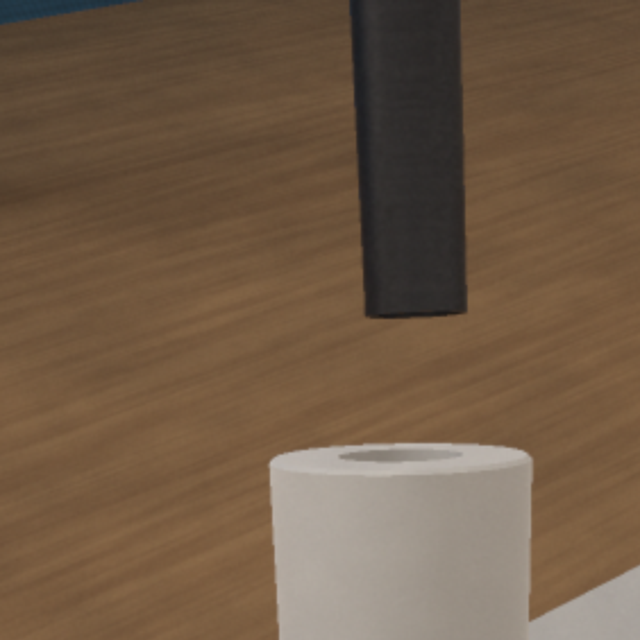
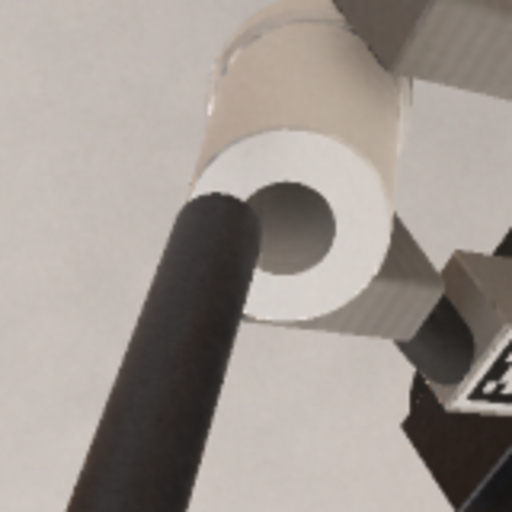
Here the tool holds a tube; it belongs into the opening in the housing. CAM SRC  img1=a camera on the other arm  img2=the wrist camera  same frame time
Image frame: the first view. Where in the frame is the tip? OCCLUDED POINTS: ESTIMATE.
(416, 314)
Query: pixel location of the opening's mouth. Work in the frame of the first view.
(400, 455)
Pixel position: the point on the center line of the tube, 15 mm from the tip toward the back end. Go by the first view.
(409, 139)
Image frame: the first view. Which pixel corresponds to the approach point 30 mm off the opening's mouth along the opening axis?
(393, 80)
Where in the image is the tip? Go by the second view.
(217, 236)
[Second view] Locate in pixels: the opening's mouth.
(285, 229)
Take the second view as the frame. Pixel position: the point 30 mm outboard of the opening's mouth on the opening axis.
(260, 368)
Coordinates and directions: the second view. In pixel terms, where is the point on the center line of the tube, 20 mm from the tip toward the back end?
(185, 332)
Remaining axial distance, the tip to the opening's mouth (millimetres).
12.2 mm
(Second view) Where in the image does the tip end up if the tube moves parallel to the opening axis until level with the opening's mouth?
(229, 185)
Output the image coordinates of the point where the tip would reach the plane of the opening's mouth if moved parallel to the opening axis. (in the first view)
(418, 446)
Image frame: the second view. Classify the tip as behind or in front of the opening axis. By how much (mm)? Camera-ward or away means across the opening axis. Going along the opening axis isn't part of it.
3.9 mm in front
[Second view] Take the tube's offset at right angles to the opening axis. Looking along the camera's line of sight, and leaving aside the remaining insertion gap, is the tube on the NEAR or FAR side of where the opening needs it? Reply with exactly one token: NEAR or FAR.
NEAR
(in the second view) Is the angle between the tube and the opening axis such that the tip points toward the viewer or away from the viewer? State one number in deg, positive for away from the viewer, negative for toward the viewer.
-1
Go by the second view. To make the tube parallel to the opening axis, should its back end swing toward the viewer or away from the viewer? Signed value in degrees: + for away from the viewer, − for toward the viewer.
-1
